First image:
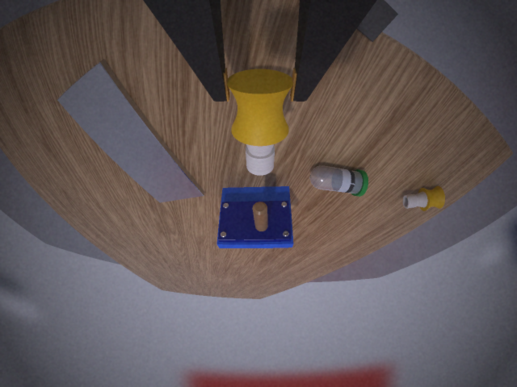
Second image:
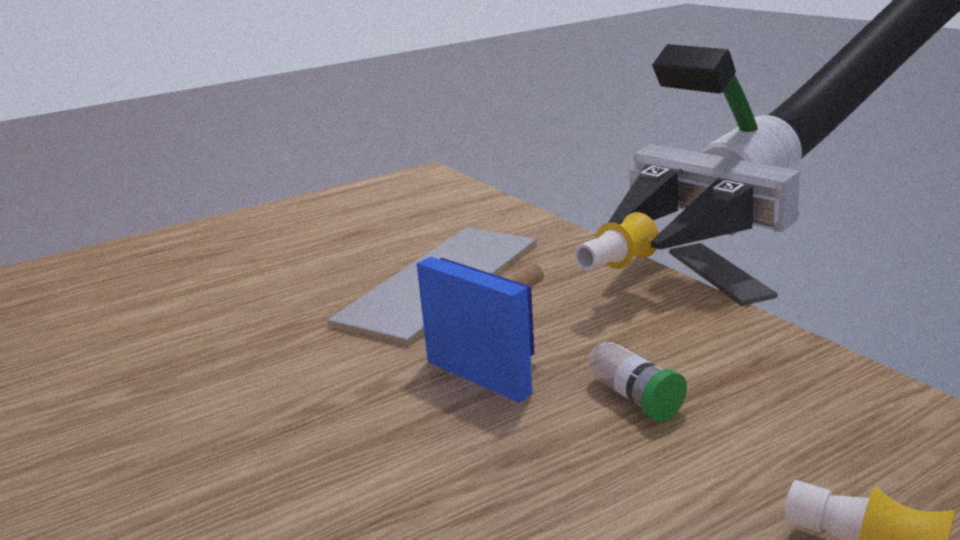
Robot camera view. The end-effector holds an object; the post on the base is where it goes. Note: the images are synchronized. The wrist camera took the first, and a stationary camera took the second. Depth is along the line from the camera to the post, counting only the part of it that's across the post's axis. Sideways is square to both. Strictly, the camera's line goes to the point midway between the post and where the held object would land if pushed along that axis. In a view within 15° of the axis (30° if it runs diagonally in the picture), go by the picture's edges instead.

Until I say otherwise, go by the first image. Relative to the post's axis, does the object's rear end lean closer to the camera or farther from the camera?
Farther

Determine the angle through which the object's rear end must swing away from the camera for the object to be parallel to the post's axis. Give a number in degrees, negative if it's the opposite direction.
-4.2

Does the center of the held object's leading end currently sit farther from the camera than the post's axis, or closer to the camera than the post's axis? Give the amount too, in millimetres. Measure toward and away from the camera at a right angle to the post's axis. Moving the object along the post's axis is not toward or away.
6.4 mm farther

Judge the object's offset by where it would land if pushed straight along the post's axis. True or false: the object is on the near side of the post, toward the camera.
False

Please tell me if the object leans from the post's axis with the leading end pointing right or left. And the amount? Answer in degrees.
2.6° left
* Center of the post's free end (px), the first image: (259,207)
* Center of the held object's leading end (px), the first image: (260,165)
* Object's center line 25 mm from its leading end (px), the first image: (260,137)
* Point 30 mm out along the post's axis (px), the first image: (258,187)
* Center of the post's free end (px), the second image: (538,272)
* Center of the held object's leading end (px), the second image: (585,257)
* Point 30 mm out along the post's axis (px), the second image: (567,256)
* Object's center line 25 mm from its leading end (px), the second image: (607,248)
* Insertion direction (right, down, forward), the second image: [-0.68, 0.35, -0.64]
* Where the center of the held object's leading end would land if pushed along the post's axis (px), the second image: (541,282)
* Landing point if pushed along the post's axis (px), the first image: (262,200)

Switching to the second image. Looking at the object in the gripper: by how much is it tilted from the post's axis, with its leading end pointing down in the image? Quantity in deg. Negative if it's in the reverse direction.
-4.9

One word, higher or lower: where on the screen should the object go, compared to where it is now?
higher
